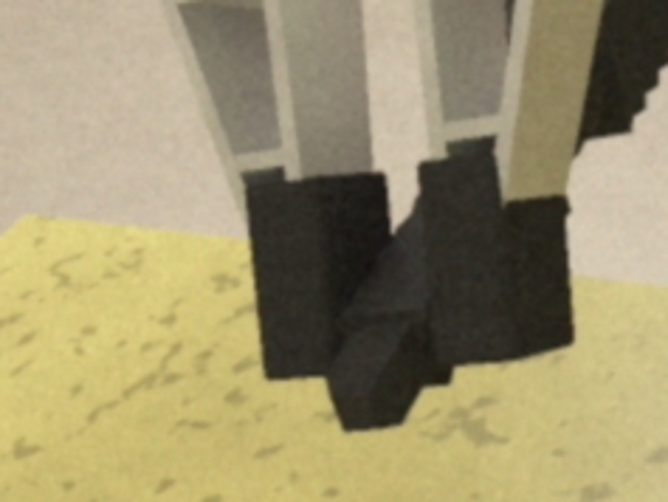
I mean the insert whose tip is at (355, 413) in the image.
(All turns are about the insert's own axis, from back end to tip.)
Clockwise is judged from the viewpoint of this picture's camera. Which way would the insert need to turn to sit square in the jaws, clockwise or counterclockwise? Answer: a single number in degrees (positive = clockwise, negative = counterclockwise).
1

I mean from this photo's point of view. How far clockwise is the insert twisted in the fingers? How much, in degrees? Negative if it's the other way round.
-1
